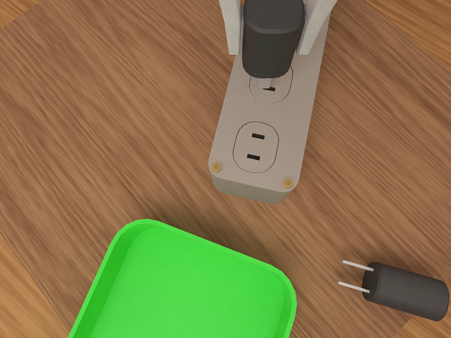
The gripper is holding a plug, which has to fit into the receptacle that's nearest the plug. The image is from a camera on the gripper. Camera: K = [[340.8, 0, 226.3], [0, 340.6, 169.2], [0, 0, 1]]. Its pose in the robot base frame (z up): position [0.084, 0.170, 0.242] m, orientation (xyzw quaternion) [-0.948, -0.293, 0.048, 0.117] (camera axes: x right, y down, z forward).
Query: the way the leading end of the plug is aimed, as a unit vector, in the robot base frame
[0.00, 0.00, -1.00]
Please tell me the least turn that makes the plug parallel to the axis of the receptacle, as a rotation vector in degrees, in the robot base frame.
[0, 0, 0]
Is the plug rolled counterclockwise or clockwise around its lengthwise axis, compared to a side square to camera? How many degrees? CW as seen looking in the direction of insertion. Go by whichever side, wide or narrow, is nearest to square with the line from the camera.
10° counterclockwise
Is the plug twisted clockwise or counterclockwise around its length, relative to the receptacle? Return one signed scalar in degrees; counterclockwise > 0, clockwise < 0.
13
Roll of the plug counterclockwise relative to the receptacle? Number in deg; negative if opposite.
13
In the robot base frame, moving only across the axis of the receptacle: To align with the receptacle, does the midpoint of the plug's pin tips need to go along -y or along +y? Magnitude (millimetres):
3.5 mm +y
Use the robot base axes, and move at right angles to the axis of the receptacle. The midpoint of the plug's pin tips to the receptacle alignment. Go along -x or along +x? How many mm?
3.6 mm +x
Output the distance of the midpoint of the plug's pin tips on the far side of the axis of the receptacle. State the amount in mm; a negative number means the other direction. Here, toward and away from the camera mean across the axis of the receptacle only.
-1.8
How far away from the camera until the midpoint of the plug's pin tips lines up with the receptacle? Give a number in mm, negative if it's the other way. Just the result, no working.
1.8
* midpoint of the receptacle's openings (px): [271, 79]
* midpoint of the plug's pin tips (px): [263, 77]
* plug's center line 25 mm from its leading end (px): [267, 52]
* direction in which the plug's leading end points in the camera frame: [0.02, 0.25, 0.97]
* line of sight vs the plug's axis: 30°
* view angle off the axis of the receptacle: 30°
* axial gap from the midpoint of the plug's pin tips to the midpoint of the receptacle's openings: 3.3 mm
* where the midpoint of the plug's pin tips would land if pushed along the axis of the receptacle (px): [262, 80]
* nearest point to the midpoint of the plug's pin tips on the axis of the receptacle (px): [271, 76]
